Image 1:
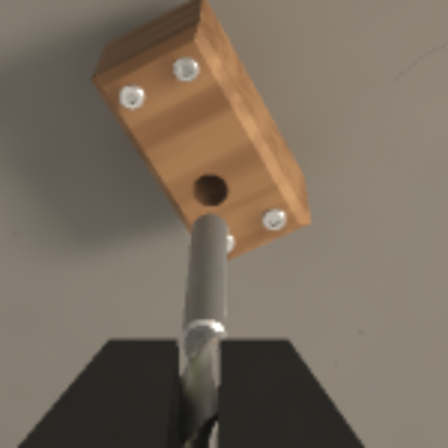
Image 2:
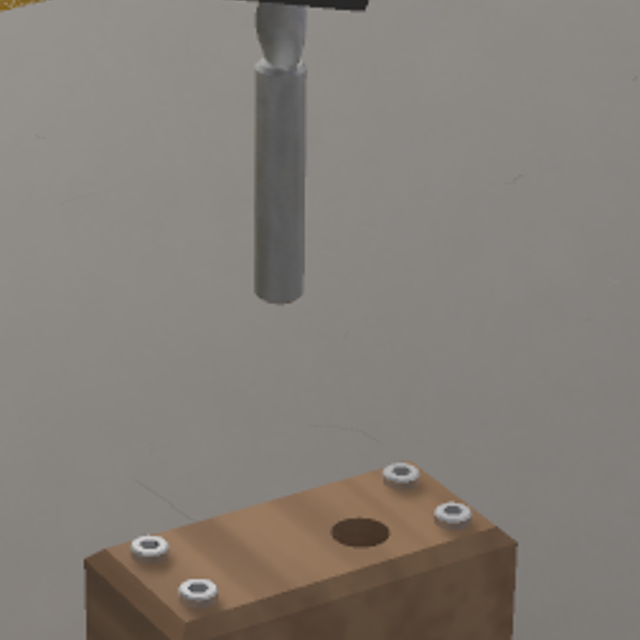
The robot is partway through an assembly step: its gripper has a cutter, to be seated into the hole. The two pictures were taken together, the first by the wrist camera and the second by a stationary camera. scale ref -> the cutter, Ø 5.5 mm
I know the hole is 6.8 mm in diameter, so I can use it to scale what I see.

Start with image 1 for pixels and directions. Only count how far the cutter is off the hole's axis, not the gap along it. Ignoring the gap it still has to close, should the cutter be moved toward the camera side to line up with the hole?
No
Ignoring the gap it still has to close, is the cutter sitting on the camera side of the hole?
Yes
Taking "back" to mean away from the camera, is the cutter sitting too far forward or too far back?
too far forward
